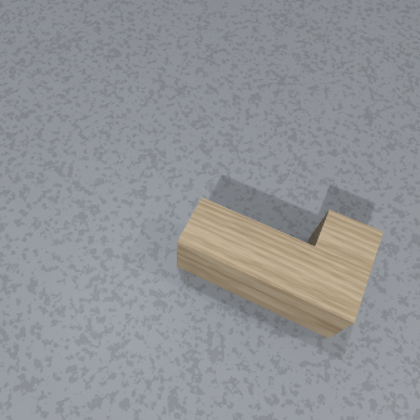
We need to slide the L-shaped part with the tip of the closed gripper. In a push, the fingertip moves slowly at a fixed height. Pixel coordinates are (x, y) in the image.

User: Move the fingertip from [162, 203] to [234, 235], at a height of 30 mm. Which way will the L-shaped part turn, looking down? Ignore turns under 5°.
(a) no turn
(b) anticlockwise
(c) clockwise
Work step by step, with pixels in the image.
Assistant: In the image, it goes mostly right.
The center of mass is at [280, 265]. Projected to the push's height, it's at [286, 255].
The push's line passes through the center of mass.
Pushing right, through the center of mass, slides it with almost no turn.
Answer: a
